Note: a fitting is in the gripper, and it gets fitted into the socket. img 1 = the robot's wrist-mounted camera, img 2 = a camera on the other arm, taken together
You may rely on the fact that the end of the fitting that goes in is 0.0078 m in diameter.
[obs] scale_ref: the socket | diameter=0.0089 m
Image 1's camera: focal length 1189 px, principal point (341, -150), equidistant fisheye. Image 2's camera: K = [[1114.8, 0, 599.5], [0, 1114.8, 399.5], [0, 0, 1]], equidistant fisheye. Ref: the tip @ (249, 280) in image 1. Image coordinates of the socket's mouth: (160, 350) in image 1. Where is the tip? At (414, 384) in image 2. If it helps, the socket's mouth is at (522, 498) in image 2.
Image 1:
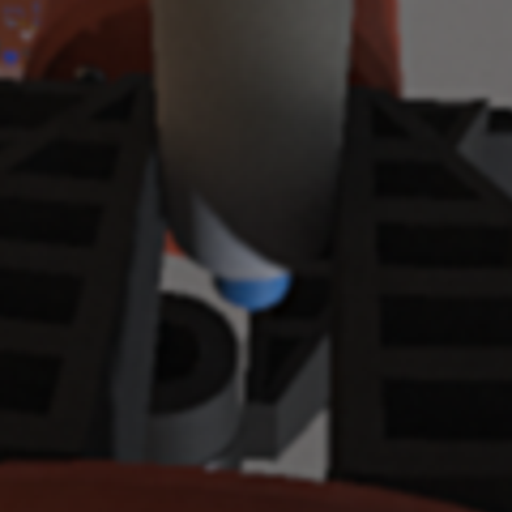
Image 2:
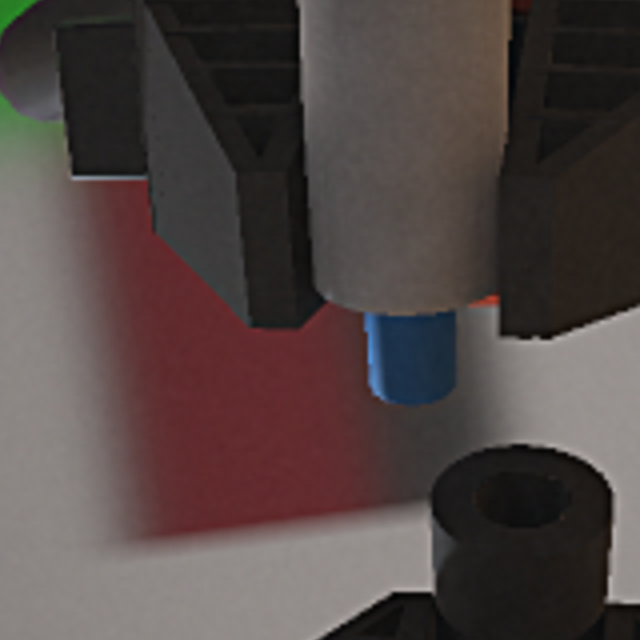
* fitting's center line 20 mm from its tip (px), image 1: (250, 148)
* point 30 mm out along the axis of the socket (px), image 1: (143, 159)
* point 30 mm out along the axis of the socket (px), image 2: (529, 203)
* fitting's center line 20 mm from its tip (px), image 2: (406, 168)
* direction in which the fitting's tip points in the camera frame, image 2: [-0.04, 0.86, 0.50]
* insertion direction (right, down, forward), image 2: [-0.05, 0.84, 0.54]
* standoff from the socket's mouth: 13 mm
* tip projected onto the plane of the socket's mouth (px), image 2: (419, 496)
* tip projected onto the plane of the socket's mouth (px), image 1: (250, 351)
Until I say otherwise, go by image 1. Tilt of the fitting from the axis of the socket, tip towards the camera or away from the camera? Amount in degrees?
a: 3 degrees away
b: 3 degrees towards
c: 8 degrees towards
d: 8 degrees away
a
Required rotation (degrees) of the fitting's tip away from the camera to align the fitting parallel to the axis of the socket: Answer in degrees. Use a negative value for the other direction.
-3
